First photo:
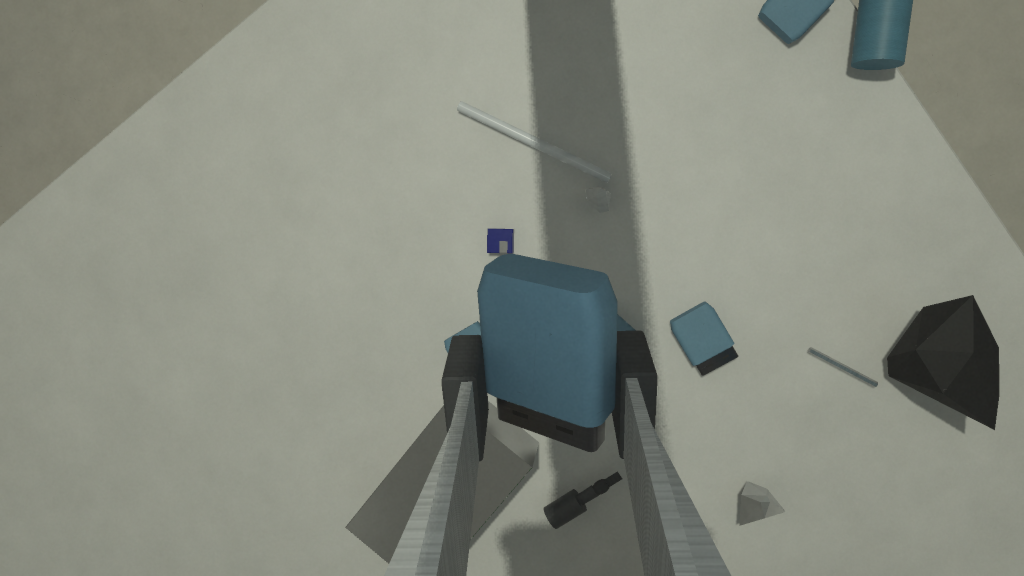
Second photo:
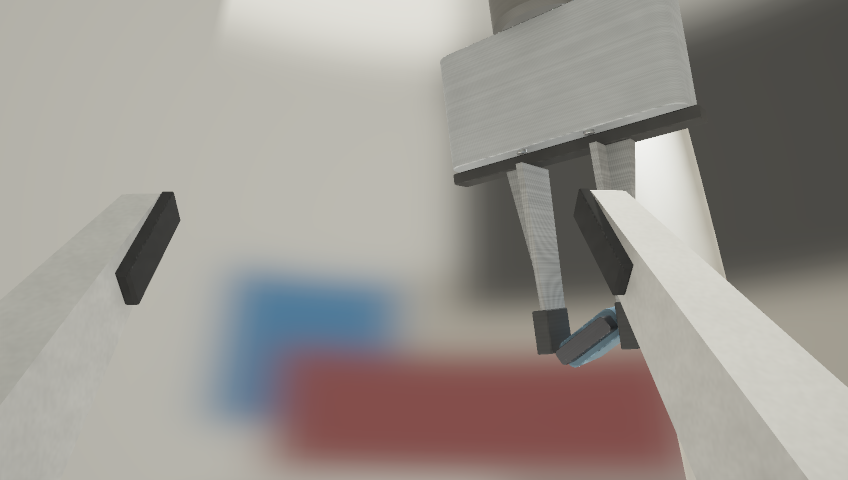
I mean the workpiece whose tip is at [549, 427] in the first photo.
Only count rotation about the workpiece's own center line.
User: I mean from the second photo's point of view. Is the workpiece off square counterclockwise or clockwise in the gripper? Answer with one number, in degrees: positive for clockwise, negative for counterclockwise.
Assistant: -30.4

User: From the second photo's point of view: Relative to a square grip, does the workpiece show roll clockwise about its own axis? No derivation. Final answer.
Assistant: No

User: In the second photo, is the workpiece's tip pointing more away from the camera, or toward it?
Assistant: Toward

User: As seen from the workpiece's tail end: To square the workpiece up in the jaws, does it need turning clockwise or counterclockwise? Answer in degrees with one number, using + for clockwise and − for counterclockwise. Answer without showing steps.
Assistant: -30.4

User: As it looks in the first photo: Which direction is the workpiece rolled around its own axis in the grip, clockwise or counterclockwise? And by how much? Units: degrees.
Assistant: 30.4° clockwise
